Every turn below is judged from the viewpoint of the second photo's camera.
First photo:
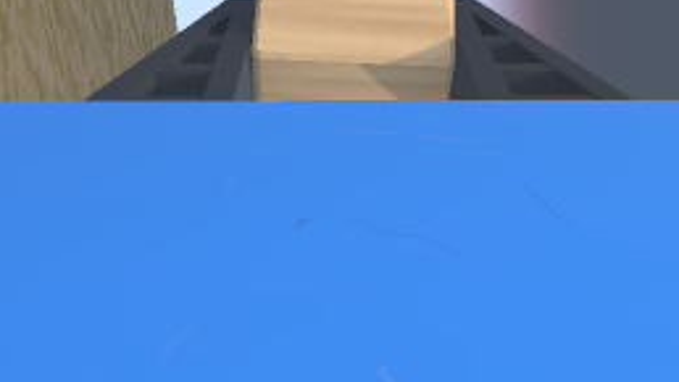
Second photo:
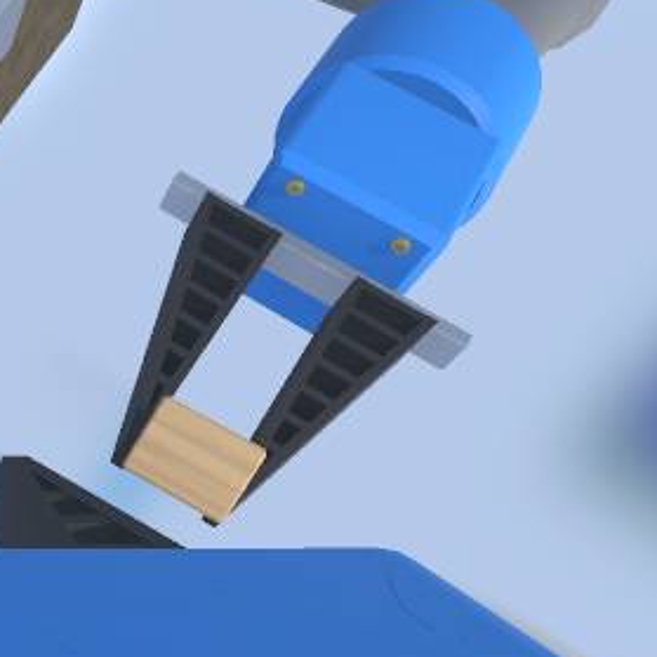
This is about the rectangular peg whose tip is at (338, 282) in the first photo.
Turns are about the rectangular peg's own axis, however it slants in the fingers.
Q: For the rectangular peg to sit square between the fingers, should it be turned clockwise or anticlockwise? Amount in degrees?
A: clockwise, 2°

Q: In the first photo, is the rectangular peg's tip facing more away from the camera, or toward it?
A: away
